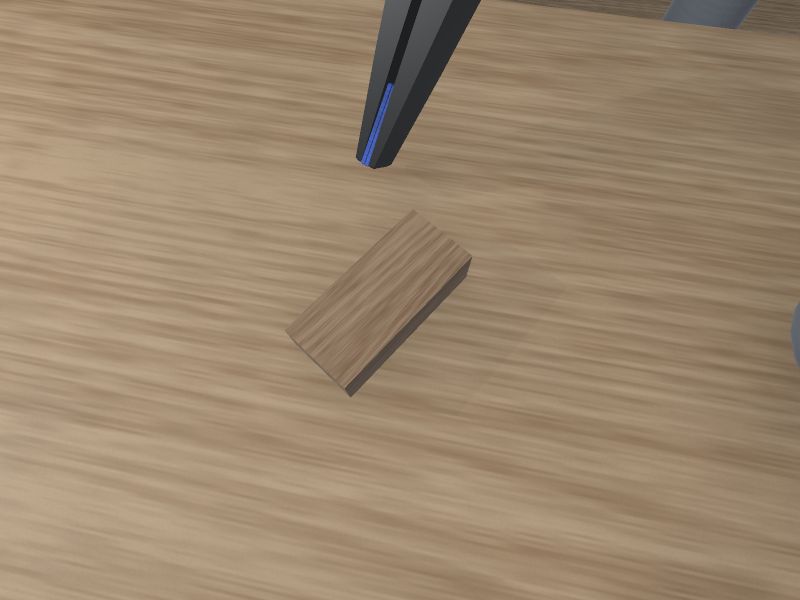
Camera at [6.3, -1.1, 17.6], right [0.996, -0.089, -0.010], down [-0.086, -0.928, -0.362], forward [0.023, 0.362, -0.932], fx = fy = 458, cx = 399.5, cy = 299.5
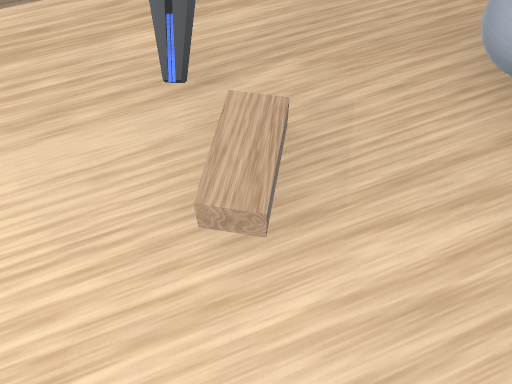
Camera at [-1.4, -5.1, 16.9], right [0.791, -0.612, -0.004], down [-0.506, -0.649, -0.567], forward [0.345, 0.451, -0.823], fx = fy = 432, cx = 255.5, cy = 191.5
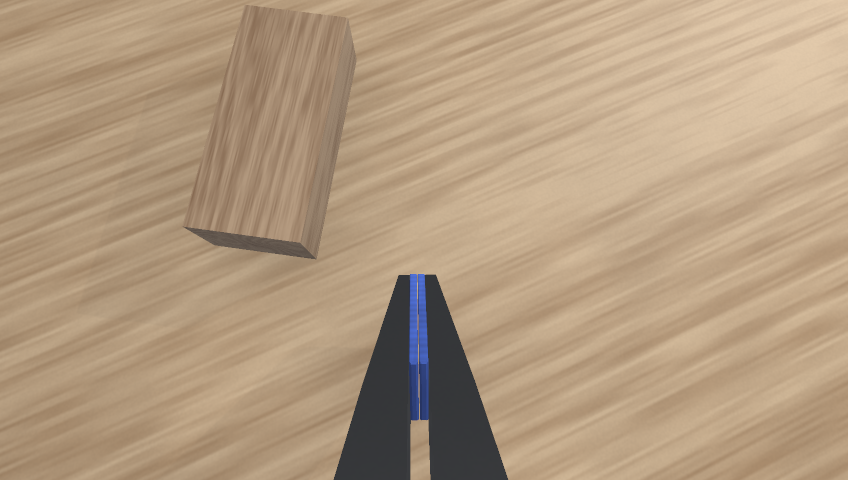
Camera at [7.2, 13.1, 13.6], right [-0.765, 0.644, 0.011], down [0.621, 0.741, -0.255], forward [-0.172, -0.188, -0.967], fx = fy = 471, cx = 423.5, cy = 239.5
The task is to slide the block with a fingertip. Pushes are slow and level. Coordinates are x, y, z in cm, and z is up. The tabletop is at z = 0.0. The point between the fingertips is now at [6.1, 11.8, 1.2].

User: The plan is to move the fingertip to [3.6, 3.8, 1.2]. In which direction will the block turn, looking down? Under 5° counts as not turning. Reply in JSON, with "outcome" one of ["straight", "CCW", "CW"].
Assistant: {"outcome": "CCW"}

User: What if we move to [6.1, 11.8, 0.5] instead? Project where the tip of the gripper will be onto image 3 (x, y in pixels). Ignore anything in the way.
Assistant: [417, 302]

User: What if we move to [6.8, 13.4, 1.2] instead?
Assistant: [438, 362]
